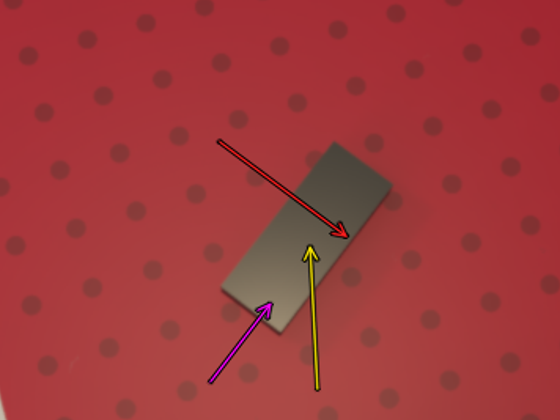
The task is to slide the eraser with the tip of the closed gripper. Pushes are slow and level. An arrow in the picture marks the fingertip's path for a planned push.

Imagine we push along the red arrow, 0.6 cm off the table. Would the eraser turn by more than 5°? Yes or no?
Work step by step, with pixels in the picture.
The push goes from (219, 141) to (345, 235).
In the picture, it goes mostly right.
The center of mass is at (306, 238).
The push's line passes above the center of mass.
Pushing right, above the center of mass, turns it clockwise.
Answer: Yes
